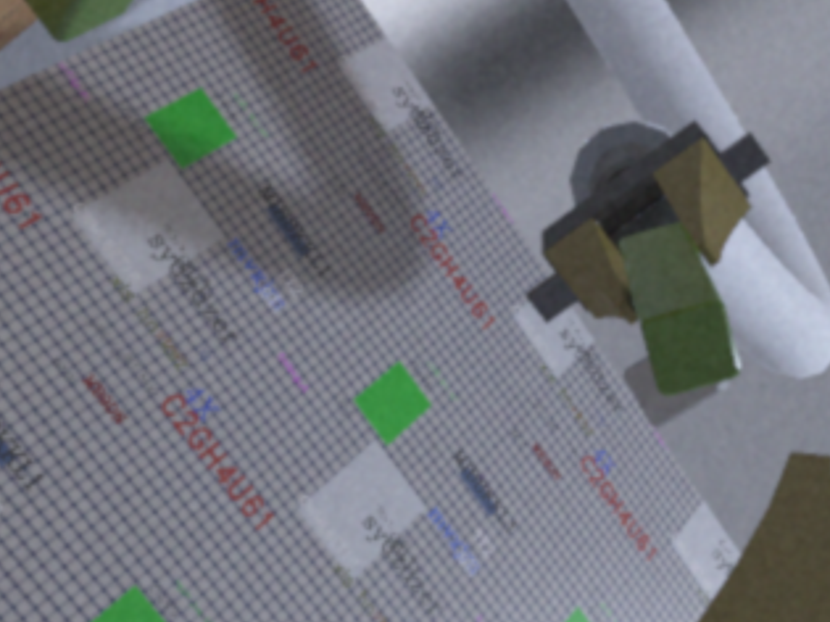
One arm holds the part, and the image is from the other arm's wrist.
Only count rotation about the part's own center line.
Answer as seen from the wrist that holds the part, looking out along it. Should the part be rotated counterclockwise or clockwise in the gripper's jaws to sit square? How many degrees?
21° clockwise
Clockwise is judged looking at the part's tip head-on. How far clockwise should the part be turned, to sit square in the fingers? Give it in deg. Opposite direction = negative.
-21
